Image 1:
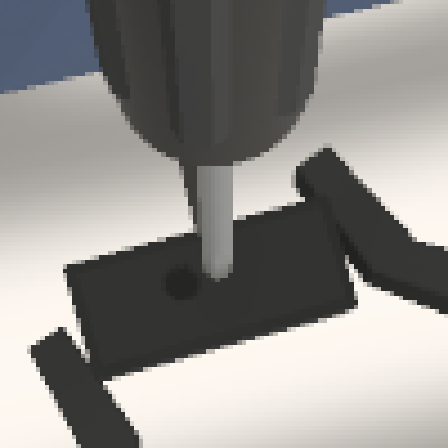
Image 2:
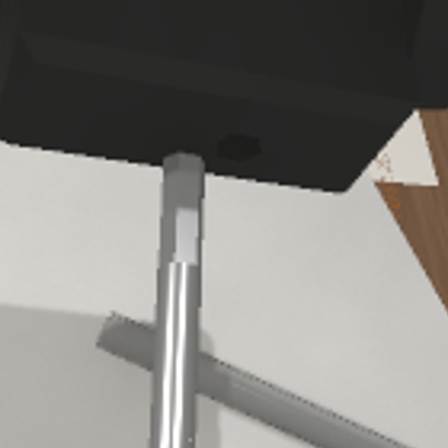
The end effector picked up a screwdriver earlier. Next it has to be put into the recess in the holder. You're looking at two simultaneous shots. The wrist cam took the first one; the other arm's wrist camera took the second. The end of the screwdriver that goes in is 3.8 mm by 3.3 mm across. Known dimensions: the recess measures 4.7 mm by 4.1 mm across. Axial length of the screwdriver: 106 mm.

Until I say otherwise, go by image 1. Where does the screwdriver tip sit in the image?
(217, 266)
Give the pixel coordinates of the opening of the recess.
(181, 282)
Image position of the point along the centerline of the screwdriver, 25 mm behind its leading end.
(216, 201)
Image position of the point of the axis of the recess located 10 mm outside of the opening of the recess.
(182, 275)
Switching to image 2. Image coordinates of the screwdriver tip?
(184, 159)
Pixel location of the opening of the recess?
(237, 150)
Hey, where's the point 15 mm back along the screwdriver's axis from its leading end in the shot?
(177, 325)
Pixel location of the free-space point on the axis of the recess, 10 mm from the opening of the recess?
(243, 249)
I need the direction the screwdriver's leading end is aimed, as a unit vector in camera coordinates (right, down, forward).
[0.03, -0.98, 0.21]
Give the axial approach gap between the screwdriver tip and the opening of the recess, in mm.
1 mm
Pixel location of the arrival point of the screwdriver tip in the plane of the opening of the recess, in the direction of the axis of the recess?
(184, 145)
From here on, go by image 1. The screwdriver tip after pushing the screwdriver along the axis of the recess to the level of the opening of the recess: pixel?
(217, 267)
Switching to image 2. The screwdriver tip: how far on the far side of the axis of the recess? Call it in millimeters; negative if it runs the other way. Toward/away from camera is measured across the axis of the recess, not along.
-1
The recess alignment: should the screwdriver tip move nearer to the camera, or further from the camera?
Further
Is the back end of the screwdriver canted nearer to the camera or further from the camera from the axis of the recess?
Further
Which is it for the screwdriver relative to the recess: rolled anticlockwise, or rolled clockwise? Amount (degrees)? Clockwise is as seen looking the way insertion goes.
Unclear from this view: probably between 25° clockwise and 6° anticlockwise. A closer look or another angle would help.
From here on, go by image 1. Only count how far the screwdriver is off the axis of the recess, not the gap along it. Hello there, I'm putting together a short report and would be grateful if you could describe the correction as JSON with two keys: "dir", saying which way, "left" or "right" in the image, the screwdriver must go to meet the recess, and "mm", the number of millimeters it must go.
{"dir": "left", "mm": 4}
